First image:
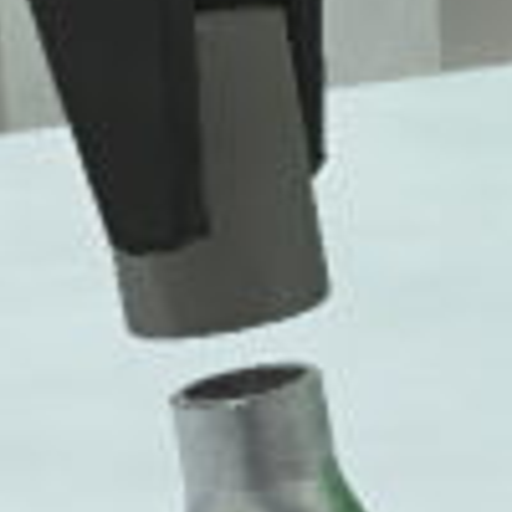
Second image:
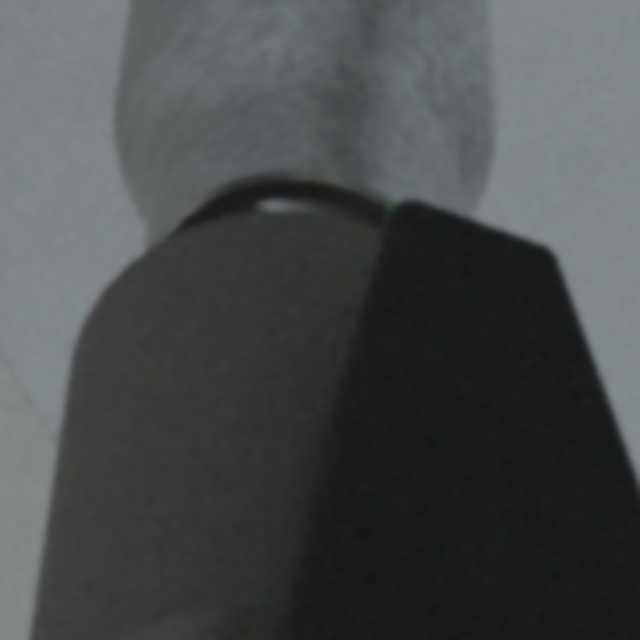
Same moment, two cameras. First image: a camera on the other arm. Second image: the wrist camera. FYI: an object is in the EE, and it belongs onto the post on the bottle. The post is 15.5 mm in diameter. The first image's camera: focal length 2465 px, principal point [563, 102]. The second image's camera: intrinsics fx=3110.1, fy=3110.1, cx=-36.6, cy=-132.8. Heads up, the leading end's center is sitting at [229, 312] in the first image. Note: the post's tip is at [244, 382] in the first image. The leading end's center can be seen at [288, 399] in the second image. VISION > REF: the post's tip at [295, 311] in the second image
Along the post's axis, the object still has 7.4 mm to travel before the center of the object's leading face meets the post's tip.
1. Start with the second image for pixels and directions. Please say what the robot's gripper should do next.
It's lined up and straight, so guide it straight on.
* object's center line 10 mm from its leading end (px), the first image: [212, 215]
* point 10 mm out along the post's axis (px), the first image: [227, 286]
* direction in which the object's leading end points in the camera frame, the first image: [0.15, 0.98, 0.14]
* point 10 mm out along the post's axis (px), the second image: [291, 427]
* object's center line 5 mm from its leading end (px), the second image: [286, 460]
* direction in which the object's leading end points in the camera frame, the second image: [0.11, -0.41, 0.91]
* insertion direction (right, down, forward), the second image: [0.12, -0.40, 0.91]
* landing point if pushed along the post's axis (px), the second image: [291, 314]
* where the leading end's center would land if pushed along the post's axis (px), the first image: [242, 383]
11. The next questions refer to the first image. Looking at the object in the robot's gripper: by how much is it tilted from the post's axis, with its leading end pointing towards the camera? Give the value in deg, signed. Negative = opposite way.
-0.2
